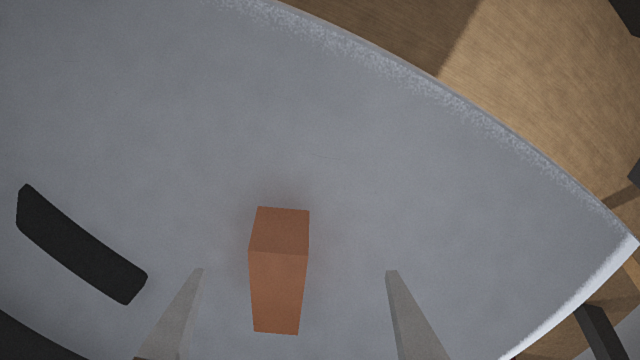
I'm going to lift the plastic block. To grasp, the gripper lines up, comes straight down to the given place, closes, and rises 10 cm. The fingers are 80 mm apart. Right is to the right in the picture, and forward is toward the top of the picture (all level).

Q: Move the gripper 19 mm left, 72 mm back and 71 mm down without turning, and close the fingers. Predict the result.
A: It's held firmly, and lifts cleanly.

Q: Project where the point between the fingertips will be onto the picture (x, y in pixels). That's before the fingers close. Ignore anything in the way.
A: [278, 262]

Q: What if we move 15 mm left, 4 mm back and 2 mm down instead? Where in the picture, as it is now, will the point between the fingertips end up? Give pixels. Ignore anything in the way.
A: [261, 277]

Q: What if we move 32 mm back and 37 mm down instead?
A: [299, 261]

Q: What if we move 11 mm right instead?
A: [319, 275]

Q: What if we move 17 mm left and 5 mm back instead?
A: [257, 281]

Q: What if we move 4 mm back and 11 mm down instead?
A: [295, 261]

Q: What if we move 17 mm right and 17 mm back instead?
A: [331, 297]

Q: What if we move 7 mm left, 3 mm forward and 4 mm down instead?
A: [277, 264]

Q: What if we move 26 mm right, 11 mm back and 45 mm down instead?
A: [345, 225]
